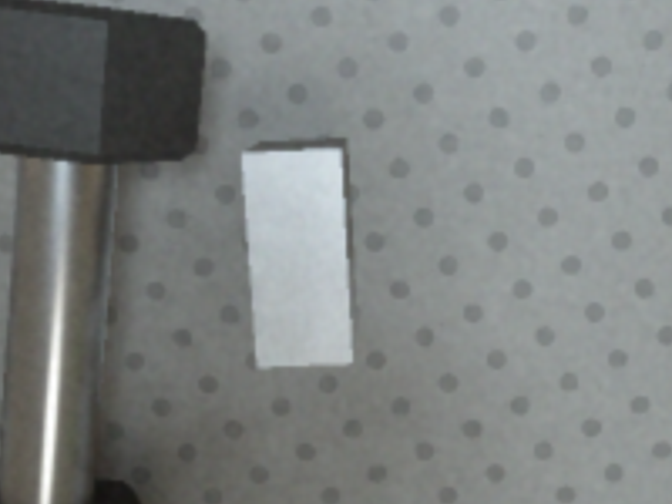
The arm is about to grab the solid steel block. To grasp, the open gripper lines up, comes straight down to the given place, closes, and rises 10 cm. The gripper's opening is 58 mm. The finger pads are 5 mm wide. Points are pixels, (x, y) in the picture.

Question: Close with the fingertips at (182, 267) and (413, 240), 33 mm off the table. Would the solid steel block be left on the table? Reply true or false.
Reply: true
